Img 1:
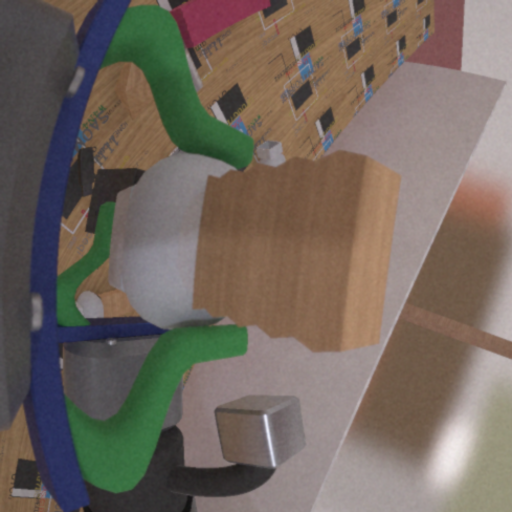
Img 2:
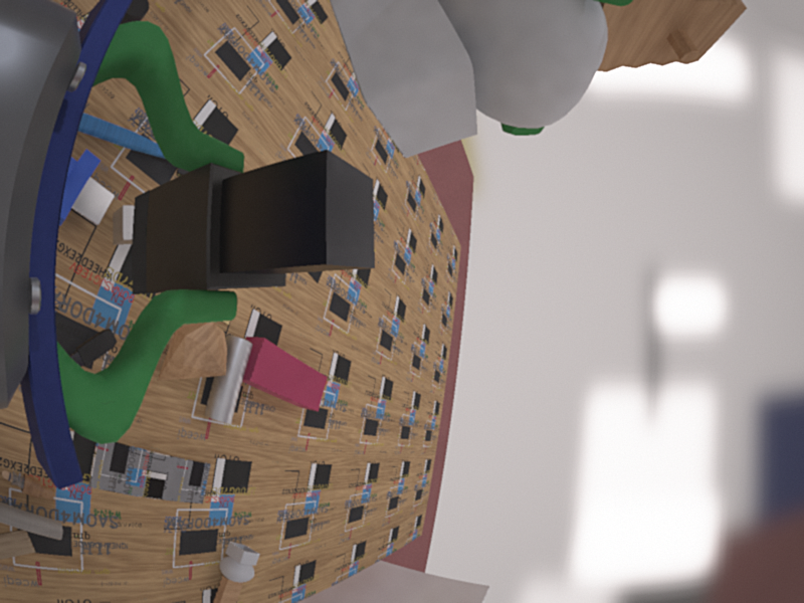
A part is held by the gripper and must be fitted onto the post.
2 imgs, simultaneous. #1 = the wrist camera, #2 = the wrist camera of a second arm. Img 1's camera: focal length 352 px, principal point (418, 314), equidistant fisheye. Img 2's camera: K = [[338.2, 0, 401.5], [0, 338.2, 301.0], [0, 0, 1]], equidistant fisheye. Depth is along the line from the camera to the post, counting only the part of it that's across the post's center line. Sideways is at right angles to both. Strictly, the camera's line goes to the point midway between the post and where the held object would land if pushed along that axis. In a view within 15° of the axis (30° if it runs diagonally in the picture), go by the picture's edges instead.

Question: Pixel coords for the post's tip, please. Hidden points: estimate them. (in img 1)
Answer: (195, 214)
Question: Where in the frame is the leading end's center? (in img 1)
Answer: (151, 240)
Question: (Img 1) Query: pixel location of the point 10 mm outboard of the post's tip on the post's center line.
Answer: (212, 217)
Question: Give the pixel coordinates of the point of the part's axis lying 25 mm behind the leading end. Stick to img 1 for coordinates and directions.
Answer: (181, 241)
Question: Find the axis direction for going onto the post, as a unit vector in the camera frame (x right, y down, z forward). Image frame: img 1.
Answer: [-0.95, -0.24, 0.17]
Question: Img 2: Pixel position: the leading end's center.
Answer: (369, 79)
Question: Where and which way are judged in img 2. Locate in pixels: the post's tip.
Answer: (353, 214)
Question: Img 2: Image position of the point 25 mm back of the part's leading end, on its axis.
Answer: (488, 40)
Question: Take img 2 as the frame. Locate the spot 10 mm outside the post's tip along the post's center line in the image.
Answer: (396, 209)
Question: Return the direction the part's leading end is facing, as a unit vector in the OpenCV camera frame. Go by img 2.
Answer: [-0.93, 0.27, 0.24]
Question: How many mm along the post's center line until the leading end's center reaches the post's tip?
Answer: 8.9 mm
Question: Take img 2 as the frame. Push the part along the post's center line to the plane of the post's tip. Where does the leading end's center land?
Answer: (330, 89)
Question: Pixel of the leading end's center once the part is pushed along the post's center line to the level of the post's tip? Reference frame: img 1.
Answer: (137, 237)
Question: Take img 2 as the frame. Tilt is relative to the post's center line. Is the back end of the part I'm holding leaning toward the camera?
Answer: No.
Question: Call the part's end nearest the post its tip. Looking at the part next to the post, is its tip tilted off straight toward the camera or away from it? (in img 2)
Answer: Its tip is tilted off toward the camera.
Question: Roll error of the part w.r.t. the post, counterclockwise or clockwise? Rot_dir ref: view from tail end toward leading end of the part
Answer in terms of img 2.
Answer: counterclockwise
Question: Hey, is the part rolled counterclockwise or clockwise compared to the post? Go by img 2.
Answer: counterclockwise
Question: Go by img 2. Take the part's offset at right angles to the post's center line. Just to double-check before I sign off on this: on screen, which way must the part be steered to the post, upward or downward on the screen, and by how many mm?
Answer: Downward, 27.9 mm
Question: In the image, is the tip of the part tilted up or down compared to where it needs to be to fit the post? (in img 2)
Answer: down
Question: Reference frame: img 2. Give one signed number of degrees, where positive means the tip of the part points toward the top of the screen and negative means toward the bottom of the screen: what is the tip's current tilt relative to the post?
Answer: -11.6
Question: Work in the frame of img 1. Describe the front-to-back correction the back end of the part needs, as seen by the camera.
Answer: Leaning away from the camera
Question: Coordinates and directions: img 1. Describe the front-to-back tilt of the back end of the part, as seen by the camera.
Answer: Leaning toward the camera
